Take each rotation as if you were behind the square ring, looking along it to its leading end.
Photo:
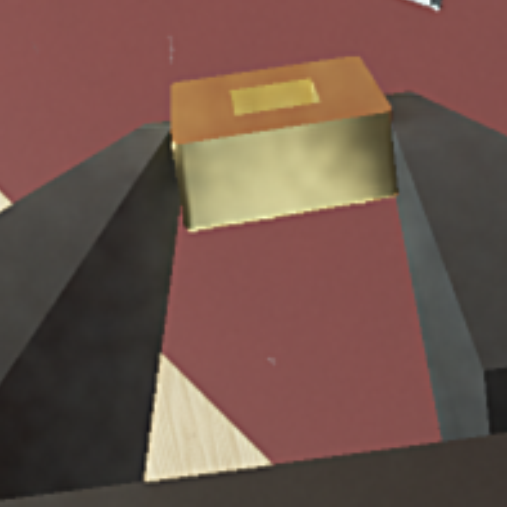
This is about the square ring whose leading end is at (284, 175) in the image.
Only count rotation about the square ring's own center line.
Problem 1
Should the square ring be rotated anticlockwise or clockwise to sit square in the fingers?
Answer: Clockwise

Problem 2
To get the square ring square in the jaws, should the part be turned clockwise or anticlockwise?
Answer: Clockwise
